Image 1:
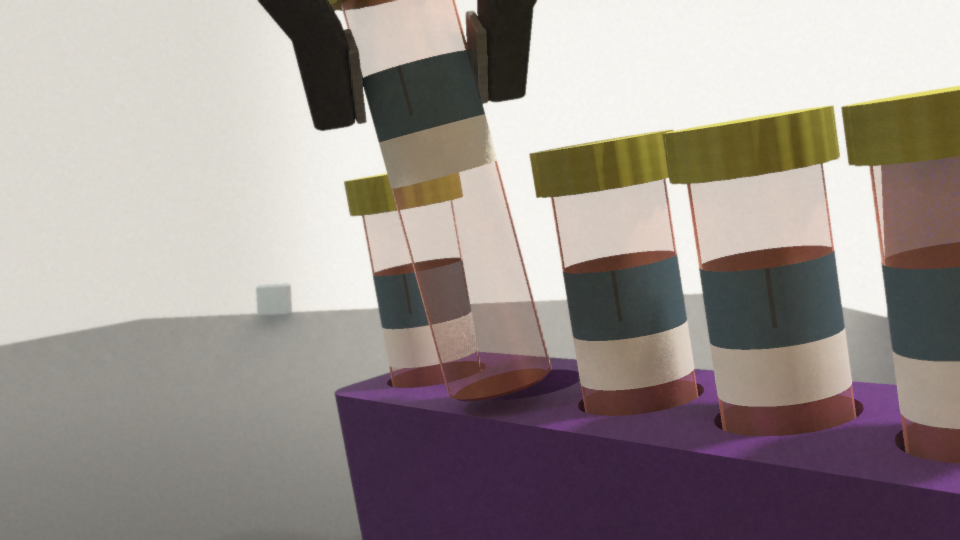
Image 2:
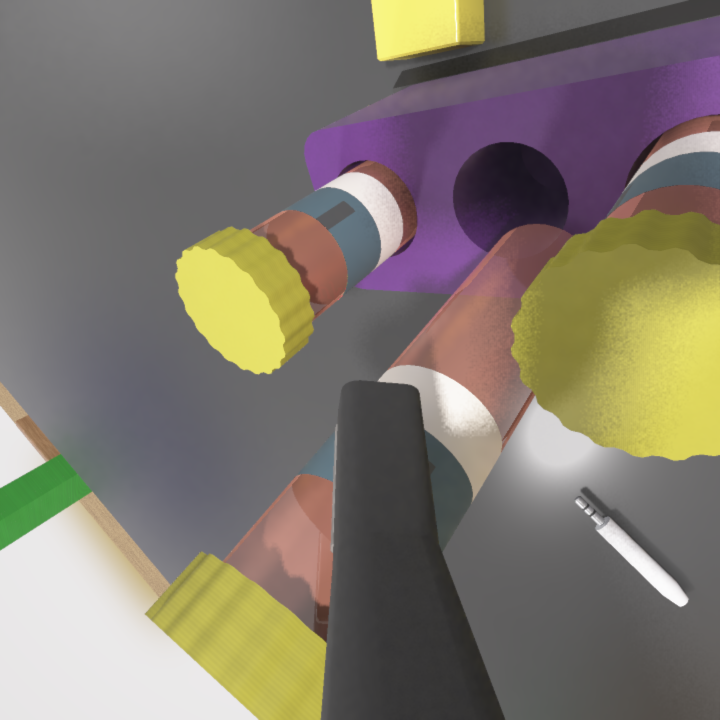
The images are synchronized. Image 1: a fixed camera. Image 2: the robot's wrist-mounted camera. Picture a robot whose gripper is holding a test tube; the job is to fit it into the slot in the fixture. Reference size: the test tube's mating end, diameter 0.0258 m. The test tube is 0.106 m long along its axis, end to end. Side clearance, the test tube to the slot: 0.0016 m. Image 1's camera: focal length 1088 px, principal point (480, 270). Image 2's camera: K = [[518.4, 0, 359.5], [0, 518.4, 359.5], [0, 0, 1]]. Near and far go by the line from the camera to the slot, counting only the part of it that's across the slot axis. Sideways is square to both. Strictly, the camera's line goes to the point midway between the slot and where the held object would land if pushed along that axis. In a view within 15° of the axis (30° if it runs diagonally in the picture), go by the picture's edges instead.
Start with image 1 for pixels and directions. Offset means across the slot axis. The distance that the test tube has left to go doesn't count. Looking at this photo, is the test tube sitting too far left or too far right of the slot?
It's sitting too far left.
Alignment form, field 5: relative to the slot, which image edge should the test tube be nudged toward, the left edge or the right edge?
Right edge
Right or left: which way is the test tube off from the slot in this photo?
It's off to the left.
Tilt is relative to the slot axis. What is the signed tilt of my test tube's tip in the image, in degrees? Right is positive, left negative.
5°
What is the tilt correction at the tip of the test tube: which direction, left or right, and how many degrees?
Left, 5°
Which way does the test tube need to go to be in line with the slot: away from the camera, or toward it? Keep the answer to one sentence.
It needs to go away from the camera.
